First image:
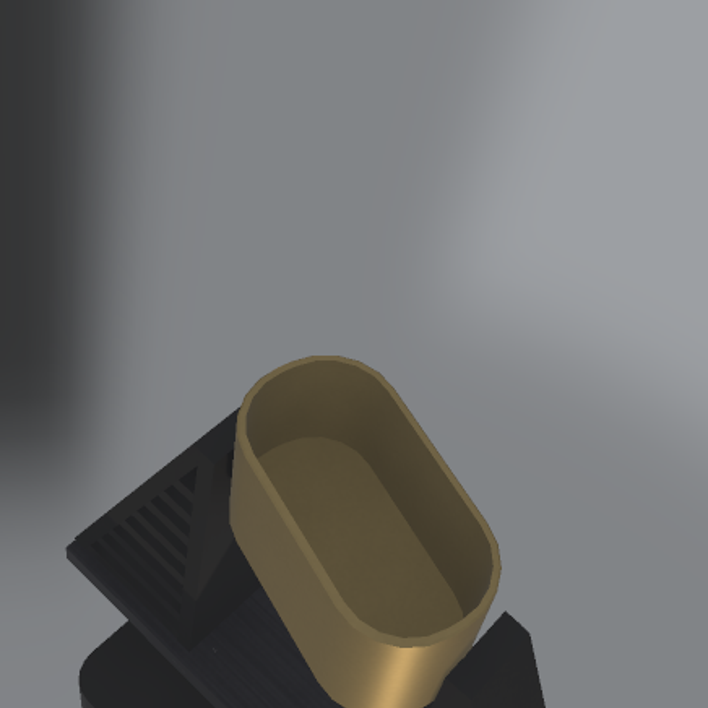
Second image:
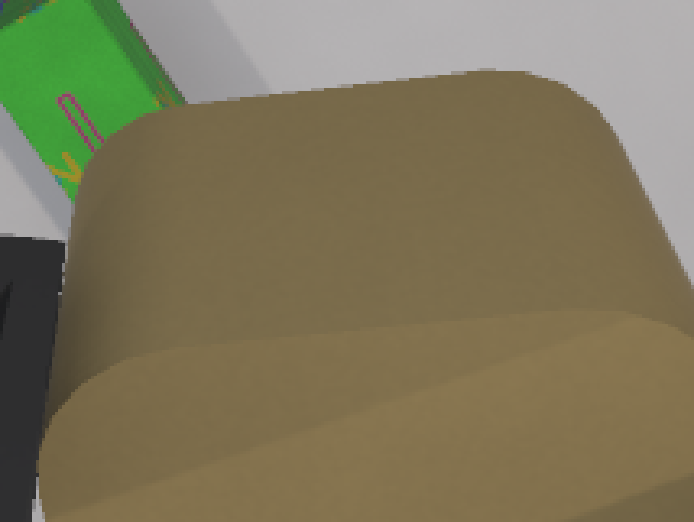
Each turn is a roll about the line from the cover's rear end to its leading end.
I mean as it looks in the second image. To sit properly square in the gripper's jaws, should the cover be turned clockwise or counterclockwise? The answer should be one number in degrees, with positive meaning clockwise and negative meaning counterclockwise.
16
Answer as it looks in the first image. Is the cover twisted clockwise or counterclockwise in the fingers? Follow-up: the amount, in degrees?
16° clockwise
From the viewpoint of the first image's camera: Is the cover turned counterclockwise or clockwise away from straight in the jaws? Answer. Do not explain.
Clockwise
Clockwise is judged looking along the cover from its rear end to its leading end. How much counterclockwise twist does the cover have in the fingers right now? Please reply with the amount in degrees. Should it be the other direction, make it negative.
16
